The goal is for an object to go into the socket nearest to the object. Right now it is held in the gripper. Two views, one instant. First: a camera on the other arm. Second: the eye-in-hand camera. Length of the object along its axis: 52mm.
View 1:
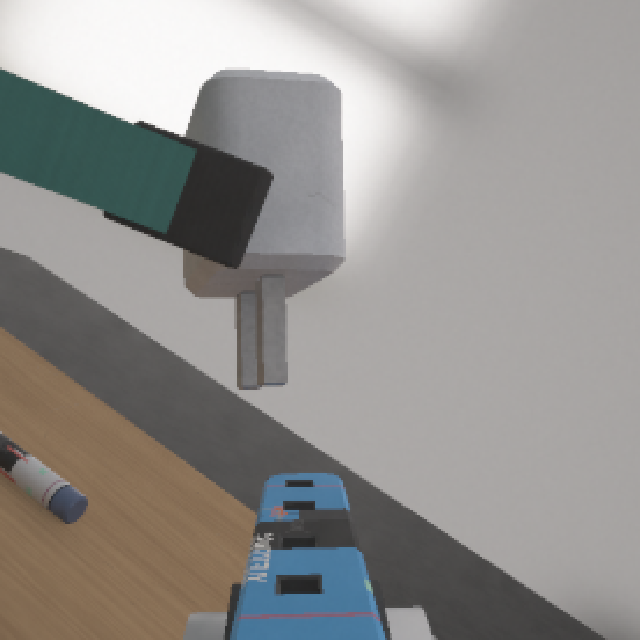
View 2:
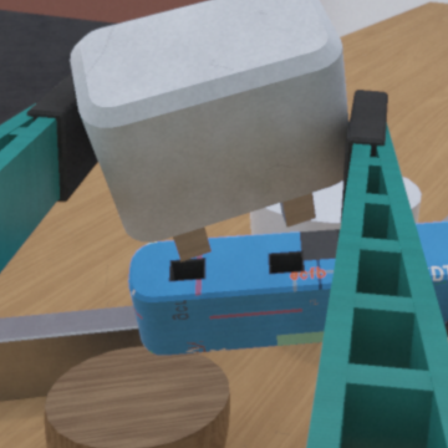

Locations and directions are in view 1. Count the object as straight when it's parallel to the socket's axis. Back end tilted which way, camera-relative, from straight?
Away from the camera.

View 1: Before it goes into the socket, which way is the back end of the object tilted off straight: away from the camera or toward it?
The back end is tilted 5° away from the camera.

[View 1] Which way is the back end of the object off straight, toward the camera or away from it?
Away from the camera, by 5°.

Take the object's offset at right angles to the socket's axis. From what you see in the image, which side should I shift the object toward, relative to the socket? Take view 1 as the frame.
The right

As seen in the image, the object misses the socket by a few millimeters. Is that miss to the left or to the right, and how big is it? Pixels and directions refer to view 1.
To the left, 6.8 mm

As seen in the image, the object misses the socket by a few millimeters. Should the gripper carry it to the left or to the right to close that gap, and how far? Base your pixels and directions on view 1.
To the right, 6.8 mm

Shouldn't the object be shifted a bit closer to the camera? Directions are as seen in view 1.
No
